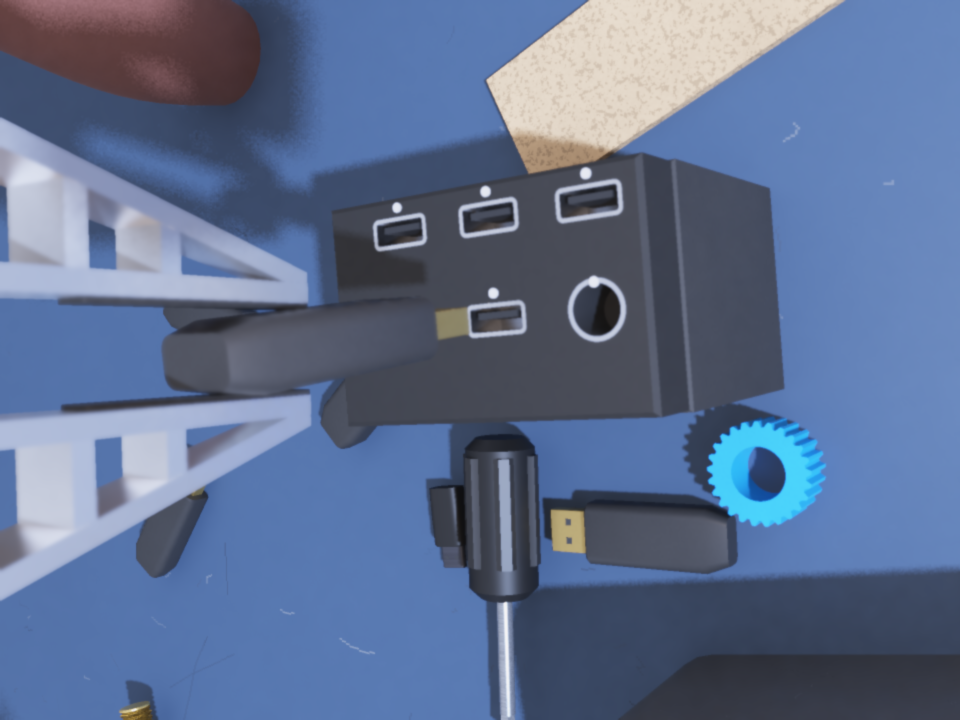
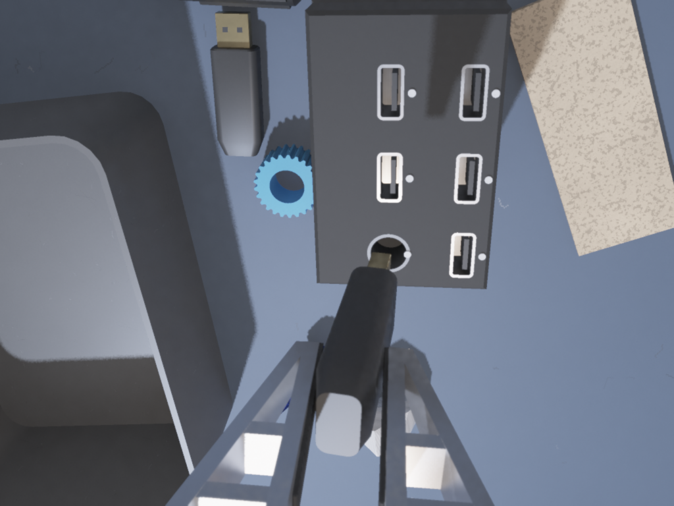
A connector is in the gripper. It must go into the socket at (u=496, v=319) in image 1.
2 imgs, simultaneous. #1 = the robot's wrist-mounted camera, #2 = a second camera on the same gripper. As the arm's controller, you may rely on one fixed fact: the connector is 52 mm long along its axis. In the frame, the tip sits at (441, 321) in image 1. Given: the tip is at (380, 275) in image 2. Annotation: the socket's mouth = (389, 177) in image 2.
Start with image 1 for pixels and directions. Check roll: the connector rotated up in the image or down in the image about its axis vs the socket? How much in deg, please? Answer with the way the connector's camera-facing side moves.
3 degrees down
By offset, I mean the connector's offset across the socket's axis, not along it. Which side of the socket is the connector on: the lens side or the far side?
the lens side
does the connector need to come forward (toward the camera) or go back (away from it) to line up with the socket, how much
back, 10.8 mm
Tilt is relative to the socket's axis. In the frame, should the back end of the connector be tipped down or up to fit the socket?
up
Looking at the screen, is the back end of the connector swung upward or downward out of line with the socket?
downward
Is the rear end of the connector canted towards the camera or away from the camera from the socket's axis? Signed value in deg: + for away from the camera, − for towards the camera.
1
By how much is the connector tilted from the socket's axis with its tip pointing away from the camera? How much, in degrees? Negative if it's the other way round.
-1
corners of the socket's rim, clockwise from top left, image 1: (469, 309), (521, 304), (523, 329), (471, 334)
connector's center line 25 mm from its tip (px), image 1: (341, 338)
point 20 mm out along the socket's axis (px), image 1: (439, 321)
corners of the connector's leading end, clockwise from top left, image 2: (371, 251), (391, 253), (388, 299), (369, 296)
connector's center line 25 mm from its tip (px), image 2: (363, 334)
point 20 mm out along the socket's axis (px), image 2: (386, 207)
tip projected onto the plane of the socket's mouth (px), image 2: (386, 214)
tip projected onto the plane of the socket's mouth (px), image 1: (541, 318)
